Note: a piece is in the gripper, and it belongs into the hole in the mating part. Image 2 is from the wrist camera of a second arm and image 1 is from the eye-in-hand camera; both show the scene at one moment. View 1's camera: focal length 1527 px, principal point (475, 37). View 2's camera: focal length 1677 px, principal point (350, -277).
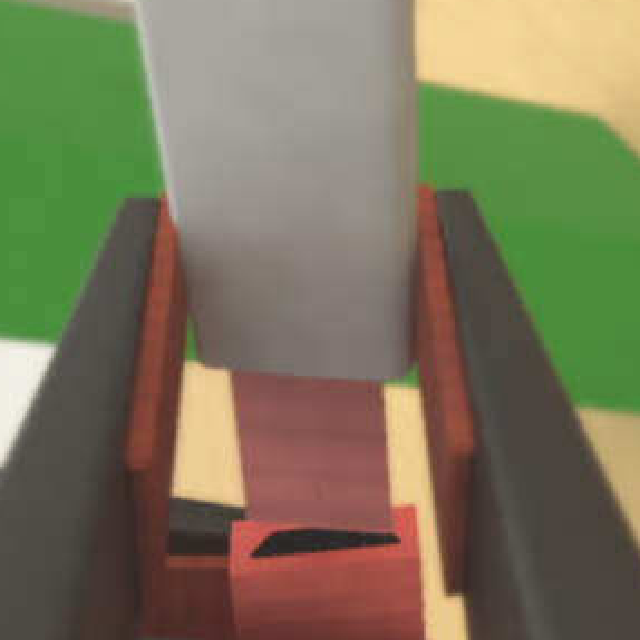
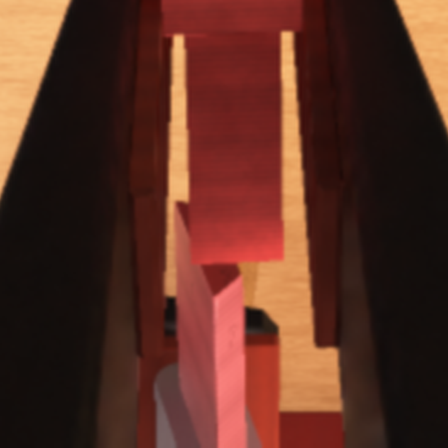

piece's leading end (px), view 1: (322, 517)
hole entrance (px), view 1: (325, 538)
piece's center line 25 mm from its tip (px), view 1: (304, 309)
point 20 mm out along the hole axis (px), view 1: (311, 381)
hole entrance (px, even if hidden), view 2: (235, 192)
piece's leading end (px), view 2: (209, 243)
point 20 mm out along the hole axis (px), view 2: (239, 384)
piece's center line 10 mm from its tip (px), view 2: (212, 339)
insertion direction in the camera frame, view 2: [0.01, -0.95, -0.32]
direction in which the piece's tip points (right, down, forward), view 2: [0.01, -0.95, -0.32]
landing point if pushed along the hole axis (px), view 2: (208, 193)
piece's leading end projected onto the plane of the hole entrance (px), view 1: (326, 555)
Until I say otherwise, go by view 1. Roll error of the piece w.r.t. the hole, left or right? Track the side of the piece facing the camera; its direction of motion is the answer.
left
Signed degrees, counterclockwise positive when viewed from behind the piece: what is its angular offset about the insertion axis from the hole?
-14
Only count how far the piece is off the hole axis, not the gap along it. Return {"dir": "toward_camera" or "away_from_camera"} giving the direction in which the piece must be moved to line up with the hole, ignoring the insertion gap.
{"dir": "away_from_camera"}
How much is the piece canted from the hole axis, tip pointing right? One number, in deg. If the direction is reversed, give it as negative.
0
